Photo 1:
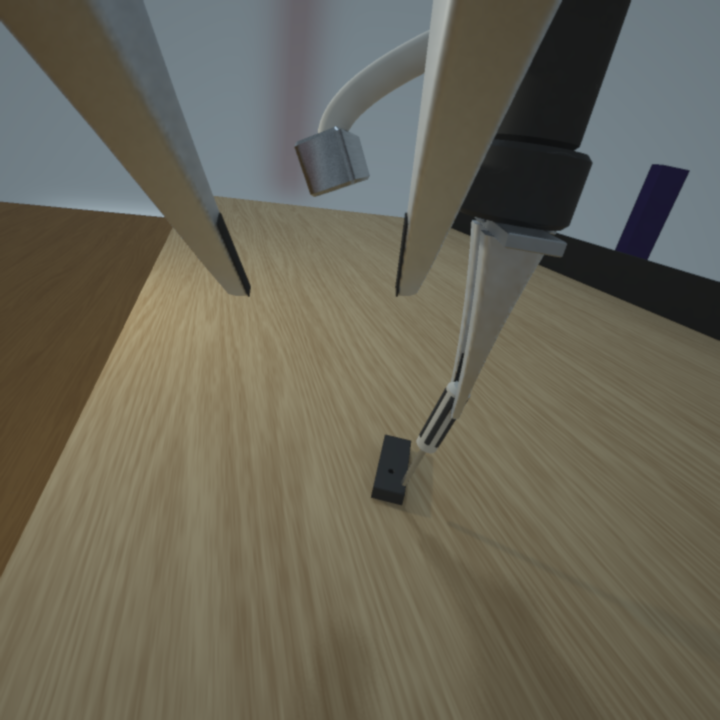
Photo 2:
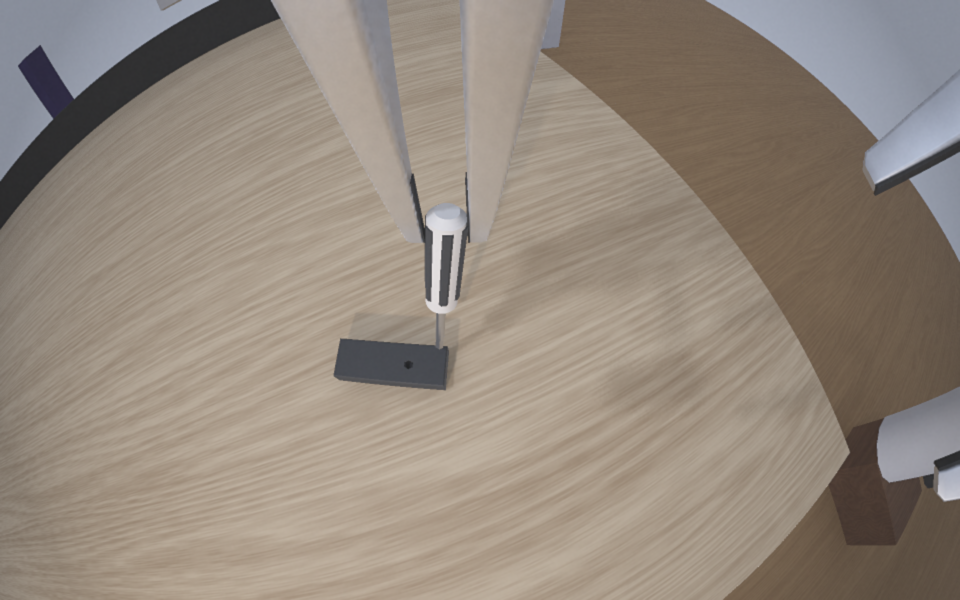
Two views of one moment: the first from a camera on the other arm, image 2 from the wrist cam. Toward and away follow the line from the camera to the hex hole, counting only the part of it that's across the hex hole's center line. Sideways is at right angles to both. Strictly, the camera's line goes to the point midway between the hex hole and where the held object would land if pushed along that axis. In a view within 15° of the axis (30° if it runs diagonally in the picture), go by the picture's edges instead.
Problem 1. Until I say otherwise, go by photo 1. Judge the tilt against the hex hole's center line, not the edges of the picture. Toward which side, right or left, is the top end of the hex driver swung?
right
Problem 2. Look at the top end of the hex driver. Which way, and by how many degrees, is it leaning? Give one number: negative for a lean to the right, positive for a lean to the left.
-11°
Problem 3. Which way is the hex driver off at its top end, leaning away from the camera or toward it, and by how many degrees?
Toward the camera, 6°
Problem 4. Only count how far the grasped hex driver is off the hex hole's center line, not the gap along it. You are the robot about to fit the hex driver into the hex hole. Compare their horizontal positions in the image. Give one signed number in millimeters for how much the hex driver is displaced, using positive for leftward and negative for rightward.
-12 mm
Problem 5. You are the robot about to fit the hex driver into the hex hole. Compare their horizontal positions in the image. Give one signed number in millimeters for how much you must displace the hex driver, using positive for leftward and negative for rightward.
+12 mm
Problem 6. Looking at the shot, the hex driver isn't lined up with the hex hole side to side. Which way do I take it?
Left
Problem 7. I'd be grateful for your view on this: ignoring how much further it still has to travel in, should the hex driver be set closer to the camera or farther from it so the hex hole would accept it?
farther
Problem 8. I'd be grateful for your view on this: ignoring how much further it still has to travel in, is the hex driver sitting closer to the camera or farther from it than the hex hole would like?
closer
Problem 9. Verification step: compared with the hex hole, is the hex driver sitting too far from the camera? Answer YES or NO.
NO
